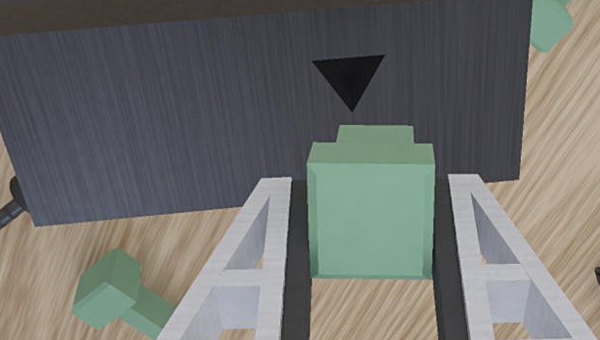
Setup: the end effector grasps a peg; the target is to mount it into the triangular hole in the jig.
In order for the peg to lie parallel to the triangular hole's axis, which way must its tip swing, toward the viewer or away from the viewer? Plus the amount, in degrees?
17° toward

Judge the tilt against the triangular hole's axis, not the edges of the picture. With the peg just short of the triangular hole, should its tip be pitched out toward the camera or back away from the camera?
Out toward the camera

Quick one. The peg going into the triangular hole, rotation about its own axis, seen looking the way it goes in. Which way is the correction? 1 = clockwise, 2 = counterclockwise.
2

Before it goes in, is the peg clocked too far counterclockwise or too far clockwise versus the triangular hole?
clockwise

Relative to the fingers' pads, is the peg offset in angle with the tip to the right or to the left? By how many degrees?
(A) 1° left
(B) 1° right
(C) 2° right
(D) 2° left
C

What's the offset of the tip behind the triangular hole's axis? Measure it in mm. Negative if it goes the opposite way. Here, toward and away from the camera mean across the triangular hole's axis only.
-1

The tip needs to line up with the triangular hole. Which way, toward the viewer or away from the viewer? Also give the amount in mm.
1 mm away

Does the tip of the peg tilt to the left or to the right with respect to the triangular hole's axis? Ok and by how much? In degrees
5° right
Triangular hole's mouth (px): (349, 76)
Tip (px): (376, 145)
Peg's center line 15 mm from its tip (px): (373, 184)
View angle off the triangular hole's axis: 29°
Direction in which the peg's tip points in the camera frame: [0.01, -0.37, 0.93]
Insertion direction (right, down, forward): [-0.12, -0.60, 0.79]
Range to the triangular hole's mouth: 13.2 cm

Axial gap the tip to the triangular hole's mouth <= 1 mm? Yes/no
No
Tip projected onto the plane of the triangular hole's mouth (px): (361, 66)
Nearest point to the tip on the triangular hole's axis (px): (363, 155)
